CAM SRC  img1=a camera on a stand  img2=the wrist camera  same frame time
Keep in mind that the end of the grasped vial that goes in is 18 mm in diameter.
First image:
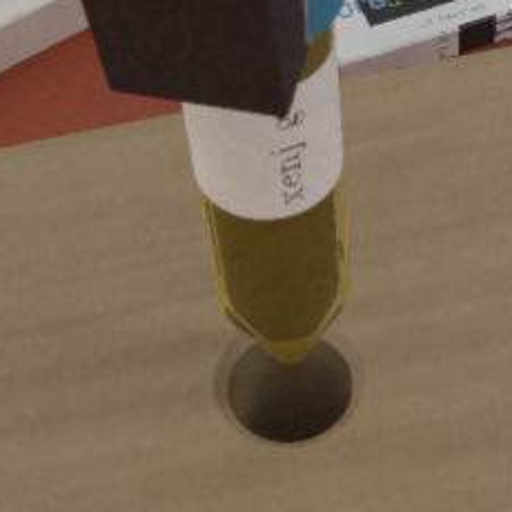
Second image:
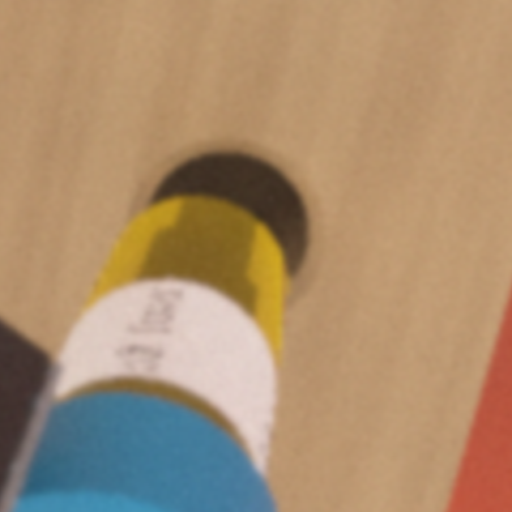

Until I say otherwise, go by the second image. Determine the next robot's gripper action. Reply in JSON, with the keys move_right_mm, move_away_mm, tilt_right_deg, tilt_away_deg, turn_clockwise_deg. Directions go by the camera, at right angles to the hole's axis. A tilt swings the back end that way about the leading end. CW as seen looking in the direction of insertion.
{"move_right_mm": 1.7, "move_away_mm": 1.2, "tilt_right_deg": 2, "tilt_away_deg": 1, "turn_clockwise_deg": 0}

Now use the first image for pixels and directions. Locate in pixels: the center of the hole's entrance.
(289, 380)

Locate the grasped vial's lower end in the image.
(290, 351)

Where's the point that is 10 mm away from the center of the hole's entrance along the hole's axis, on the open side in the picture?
(283, 345)

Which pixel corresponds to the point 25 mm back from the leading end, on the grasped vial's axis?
(278, 246)

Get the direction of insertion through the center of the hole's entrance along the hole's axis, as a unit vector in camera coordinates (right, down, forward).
[0.03, 0.48, 0.88]

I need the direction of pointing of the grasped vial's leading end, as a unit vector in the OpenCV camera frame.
[0.02, 0.51, 0.86]

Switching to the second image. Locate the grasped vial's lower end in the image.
(210, 237)

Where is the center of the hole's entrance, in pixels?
(226, 235)

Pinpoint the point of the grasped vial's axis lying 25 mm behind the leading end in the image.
(187, 314)

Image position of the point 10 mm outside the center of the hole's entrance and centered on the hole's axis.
(221, 265)

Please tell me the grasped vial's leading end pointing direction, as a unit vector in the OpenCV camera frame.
[0.03, -0.27, 0.96]

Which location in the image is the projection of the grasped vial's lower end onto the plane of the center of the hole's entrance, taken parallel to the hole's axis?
(212, 223)

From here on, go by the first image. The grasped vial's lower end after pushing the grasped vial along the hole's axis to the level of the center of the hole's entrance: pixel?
(293, 369)
